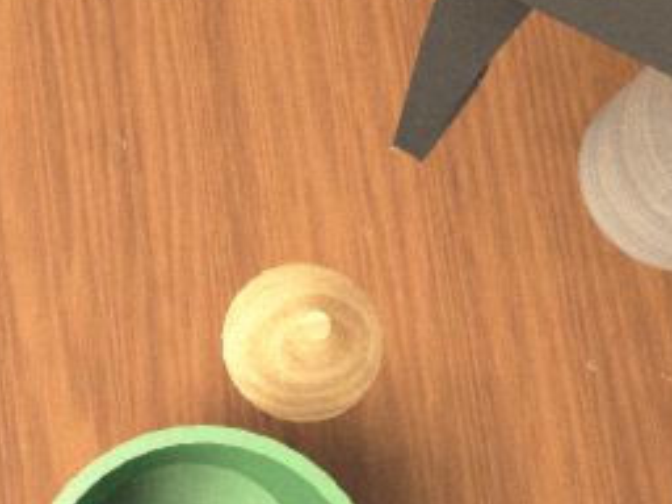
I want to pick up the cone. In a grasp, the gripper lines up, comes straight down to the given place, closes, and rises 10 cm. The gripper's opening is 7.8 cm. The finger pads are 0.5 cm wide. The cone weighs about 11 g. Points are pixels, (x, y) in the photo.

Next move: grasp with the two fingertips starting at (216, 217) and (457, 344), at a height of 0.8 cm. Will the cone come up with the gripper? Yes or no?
No
